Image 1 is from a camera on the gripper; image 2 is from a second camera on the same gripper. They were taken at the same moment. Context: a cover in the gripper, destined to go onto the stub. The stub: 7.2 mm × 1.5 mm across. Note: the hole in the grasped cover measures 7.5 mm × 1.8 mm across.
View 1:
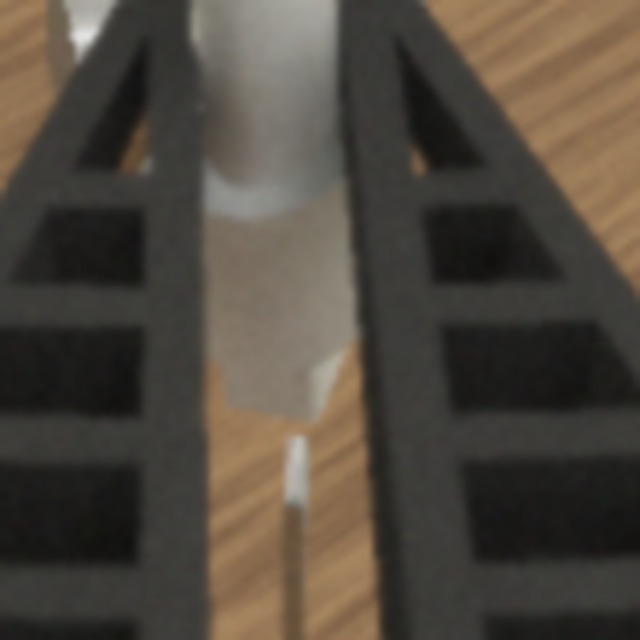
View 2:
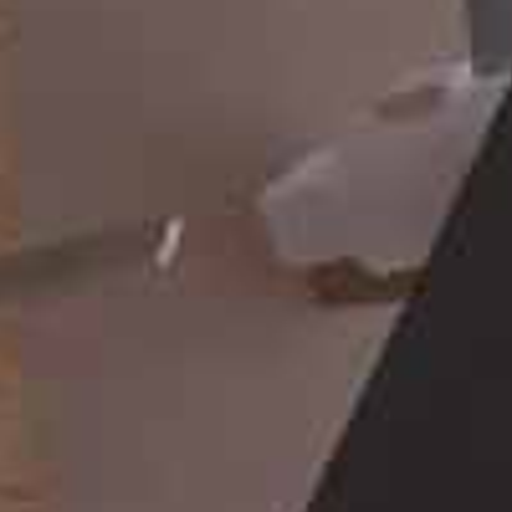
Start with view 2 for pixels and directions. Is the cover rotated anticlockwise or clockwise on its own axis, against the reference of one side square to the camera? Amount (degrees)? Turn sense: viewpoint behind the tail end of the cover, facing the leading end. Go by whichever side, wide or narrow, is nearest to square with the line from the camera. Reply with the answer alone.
Anticlockwise, 15°

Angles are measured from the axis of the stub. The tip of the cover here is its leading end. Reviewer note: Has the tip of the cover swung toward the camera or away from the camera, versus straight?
The tip has swung 7° away from the camera.

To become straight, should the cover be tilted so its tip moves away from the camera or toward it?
It should be tilted so its tip moves toward the camera.

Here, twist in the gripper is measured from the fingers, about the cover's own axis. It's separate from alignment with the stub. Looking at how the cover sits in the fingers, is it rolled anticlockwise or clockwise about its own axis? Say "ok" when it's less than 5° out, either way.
Clockwise

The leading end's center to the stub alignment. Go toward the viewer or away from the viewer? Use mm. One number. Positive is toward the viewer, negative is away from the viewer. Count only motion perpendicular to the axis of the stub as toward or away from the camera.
0

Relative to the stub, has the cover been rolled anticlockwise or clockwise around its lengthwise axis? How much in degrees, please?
Clockwise, 14°

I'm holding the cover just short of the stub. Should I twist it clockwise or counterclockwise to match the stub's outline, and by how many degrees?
Counterclockwise, 14 degrees.

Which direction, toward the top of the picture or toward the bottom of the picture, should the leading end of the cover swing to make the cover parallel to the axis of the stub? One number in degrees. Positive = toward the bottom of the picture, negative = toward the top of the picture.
0
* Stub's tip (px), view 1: (296, 466)
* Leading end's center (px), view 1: (297, 350)
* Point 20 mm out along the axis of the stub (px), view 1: (297, 266)
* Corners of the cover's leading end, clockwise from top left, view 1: (277, 276), (367, 293), (318, 426), (224, 408)
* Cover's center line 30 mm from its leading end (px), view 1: (268, 43)
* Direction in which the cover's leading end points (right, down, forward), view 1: [0.09, 0.81, 0.58]
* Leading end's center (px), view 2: (293, 211)
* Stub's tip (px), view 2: (173, 240)
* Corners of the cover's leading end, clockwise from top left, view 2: (252, 201), (306, 153), (331, 220), (280, 272)
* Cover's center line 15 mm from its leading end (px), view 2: (443, 174)
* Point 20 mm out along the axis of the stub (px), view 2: (375, 190)
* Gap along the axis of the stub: 12 mm
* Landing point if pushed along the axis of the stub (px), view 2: (173, 240)
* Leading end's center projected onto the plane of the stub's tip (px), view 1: (296, 466)

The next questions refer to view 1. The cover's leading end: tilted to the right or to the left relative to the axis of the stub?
Right

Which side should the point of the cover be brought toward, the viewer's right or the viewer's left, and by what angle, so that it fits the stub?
The viewer's left, 4°
